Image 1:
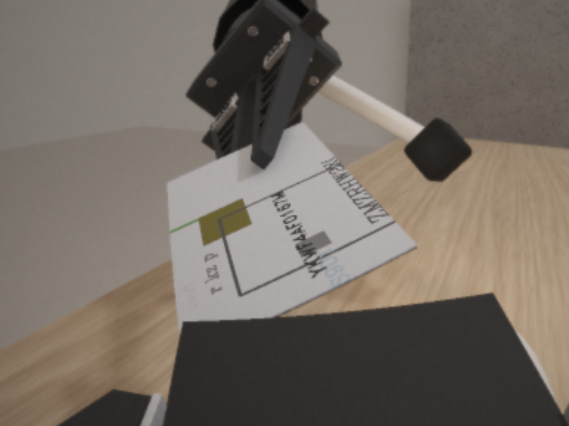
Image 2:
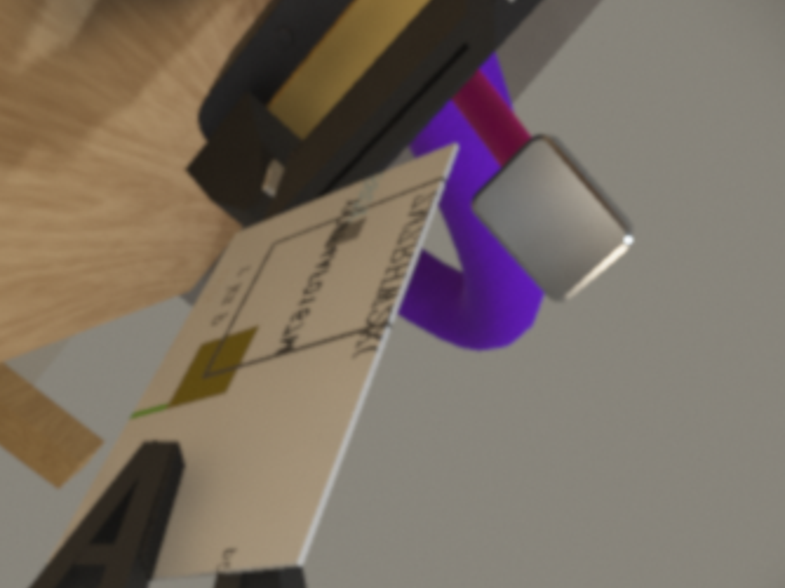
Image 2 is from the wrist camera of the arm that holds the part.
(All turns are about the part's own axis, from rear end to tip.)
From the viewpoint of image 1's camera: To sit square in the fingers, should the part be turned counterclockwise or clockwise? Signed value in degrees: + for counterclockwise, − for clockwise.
32
